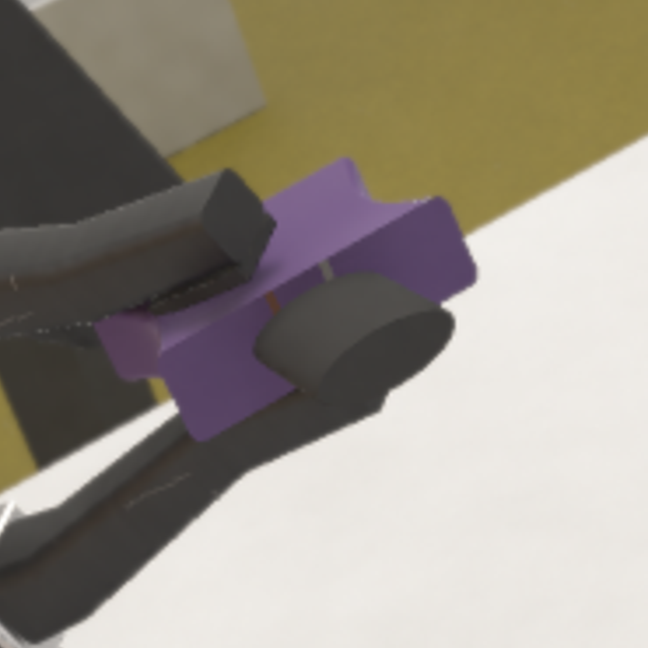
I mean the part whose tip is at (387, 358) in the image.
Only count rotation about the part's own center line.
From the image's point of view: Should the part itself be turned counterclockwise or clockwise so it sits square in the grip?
Counterclockwise
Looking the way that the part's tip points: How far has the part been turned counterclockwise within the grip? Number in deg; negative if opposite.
16
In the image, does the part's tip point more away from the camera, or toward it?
Toward
